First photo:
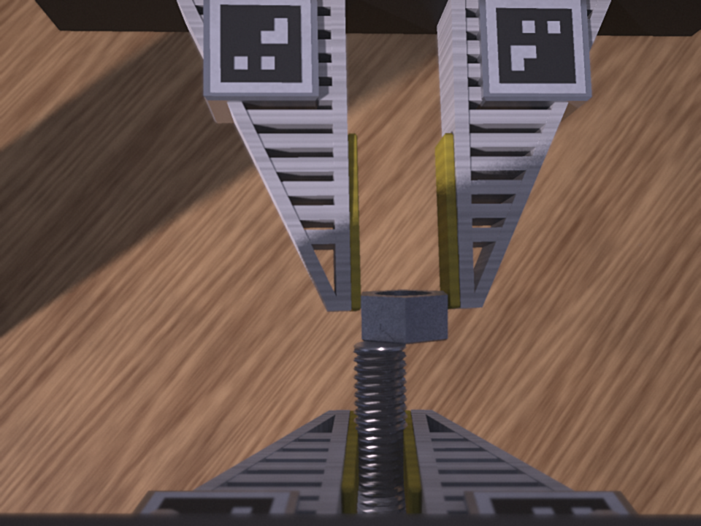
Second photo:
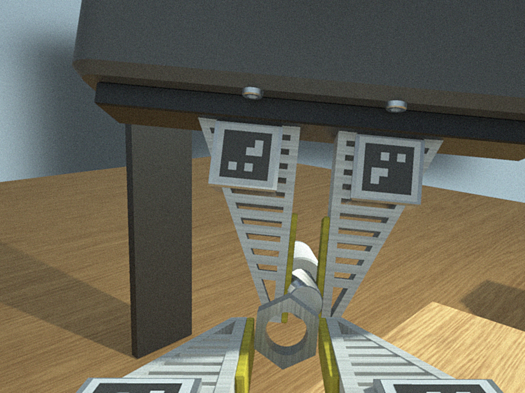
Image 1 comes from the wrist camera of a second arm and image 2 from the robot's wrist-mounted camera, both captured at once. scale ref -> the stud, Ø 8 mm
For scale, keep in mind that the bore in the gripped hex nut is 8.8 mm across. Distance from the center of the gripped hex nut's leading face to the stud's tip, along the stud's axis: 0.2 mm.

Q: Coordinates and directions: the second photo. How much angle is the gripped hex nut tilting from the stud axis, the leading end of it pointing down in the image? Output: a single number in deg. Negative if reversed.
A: 0
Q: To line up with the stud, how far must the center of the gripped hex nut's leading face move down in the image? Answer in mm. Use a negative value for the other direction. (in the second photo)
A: -5.0
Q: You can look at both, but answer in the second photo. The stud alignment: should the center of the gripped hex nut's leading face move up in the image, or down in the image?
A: Up
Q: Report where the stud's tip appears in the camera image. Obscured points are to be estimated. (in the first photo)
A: (379, 344)
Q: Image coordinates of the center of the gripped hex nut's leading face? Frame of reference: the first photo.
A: (403, 337)
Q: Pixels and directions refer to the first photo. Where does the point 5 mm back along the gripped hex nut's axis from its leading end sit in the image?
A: (403, 304)
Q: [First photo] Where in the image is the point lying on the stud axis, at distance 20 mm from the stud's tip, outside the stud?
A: (378, 206)
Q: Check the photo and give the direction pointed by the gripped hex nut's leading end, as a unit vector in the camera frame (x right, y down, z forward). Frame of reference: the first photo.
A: [0.01, 1.00, 0.04]
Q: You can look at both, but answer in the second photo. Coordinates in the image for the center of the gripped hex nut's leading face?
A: (286, 326)
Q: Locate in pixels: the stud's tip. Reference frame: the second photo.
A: (305, 303)
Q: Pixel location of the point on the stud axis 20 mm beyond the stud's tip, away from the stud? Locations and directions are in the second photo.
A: (310, 324)
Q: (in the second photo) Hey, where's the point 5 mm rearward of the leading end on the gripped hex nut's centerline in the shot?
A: (286, 331)
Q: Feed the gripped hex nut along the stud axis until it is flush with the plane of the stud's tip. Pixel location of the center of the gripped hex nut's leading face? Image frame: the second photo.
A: (286, 325)
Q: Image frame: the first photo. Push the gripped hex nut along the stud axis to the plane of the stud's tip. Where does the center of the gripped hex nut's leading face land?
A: (403, 338)
